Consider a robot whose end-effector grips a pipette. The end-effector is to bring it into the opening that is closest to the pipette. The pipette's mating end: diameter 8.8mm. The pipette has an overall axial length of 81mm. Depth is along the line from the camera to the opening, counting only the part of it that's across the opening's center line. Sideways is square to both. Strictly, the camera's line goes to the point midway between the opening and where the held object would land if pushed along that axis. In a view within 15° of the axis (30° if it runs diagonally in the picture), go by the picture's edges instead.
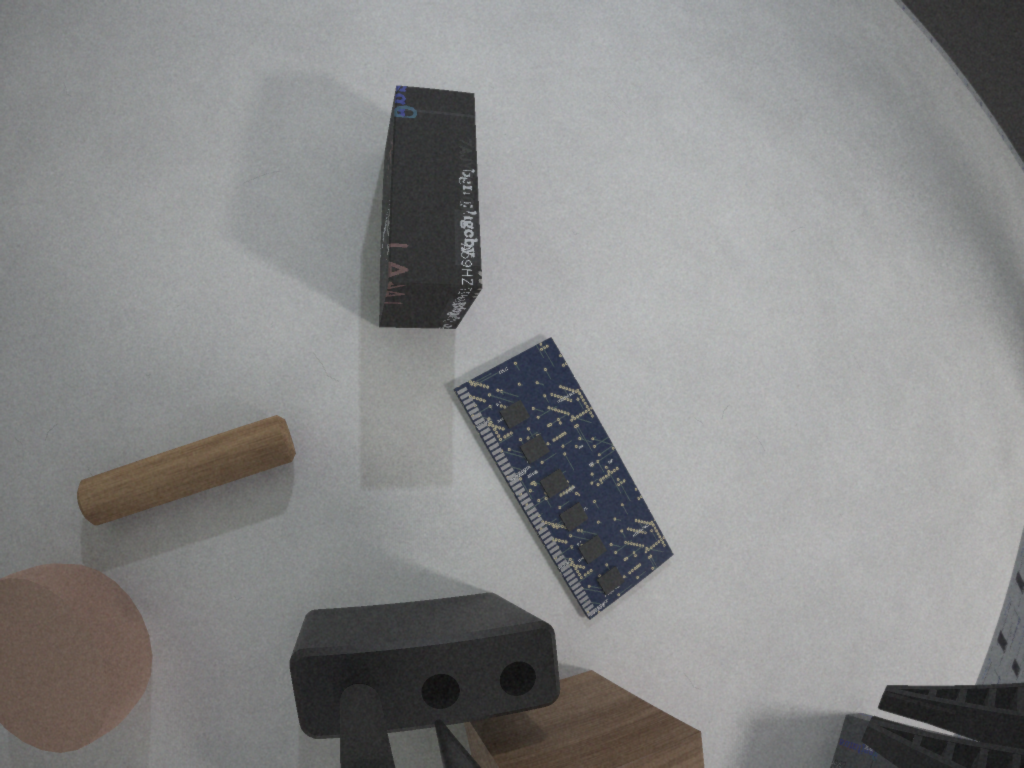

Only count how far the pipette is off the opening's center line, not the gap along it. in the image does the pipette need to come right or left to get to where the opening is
right

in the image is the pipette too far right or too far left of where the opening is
too far left

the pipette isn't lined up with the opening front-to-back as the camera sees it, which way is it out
forward, toward the camera

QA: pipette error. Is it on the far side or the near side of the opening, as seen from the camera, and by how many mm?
Near side, 2.1 mm

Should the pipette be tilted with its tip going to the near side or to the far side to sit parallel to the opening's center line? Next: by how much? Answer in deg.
Near side, 1°

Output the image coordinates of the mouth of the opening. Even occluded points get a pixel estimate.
[440, 691]

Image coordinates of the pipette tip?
[438, 723]

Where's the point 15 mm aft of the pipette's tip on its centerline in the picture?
[451, 750]

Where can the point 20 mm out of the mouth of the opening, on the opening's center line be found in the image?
[456, 720]

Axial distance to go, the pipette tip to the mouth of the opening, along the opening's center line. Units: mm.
22.0 mm

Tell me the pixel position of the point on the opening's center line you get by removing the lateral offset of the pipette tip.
[458, 724]

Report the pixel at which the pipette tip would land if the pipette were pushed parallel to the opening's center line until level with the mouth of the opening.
[423, 690]
